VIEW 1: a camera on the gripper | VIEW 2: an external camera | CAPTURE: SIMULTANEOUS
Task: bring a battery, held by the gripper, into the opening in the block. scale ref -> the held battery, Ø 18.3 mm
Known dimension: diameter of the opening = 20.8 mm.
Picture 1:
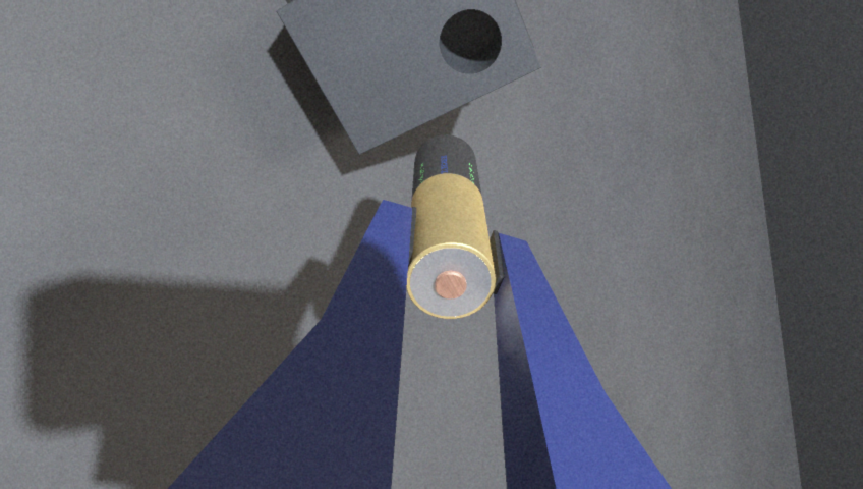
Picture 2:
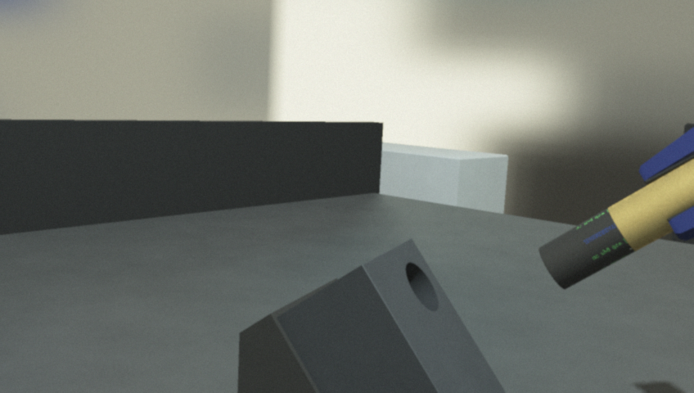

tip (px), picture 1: [445, 163]
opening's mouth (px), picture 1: [470, 42]
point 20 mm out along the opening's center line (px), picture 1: [473, 55]
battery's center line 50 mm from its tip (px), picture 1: [448, 246]
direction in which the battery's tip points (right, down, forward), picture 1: [0.00, -0.49, 0.87]
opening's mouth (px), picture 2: [422, 286]
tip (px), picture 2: [551, 268]
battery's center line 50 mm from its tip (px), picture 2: [674, 199]
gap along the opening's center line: 40.9 mm
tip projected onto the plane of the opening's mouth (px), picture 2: [462, 317]
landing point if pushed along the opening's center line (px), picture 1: [444, 121]

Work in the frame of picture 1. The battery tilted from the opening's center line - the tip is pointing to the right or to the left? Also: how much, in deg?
left, 1 degree

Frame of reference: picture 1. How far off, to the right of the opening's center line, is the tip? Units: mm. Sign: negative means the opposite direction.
-8.3

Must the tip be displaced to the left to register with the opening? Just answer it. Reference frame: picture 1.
no

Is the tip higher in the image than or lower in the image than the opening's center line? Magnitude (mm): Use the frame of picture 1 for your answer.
lower, 27.0 mm

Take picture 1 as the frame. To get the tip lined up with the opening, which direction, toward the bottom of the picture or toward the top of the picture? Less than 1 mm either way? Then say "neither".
up

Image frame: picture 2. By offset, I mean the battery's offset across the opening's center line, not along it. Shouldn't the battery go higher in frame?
Yes

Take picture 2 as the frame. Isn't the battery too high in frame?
No
